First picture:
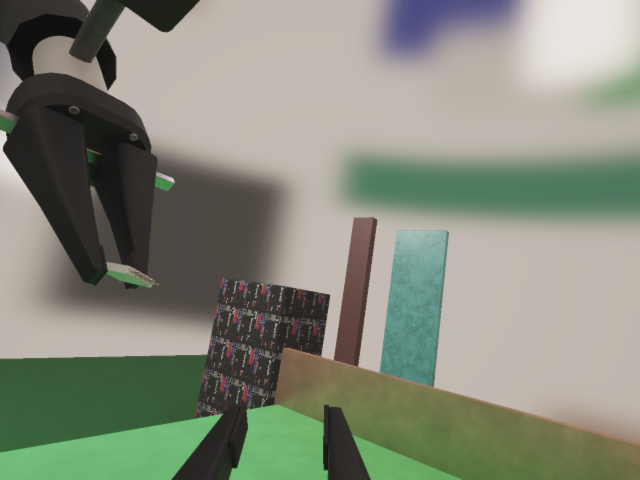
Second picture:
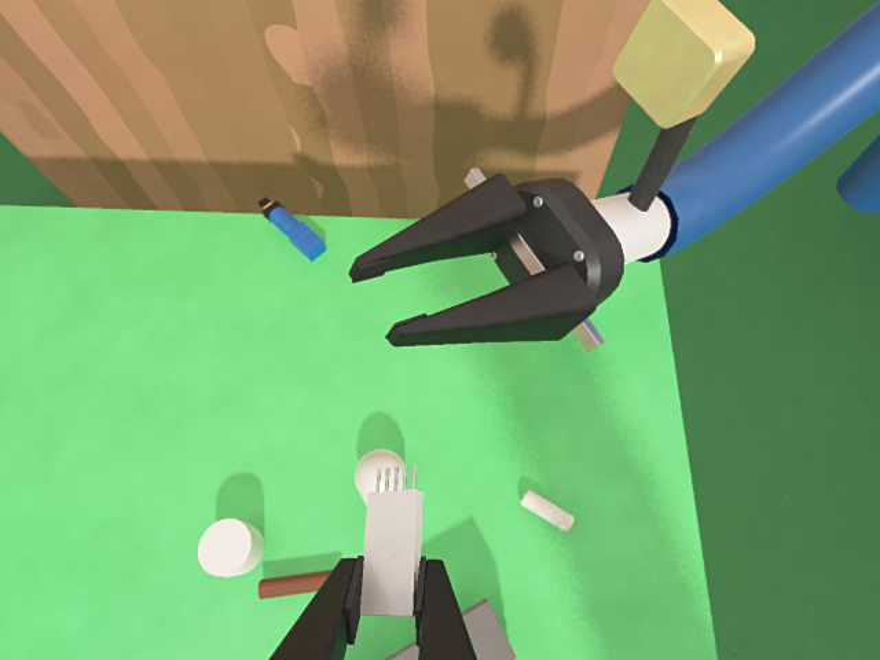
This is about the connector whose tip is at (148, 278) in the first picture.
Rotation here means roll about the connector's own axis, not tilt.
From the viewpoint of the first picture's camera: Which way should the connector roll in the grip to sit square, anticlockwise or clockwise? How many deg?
Anticlockwise, 20°
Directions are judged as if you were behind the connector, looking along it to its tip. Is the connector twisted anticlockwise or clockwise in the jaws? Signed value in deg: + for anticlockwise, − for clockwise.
+20
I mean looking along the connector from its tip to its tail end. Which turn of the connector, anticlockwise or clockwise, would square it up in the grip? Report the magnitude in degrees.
Anticlockwise, 20°
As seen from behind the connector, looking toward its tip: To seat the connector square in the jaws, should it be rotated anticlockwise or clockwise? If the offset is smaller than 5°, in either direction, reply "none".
Clockwise
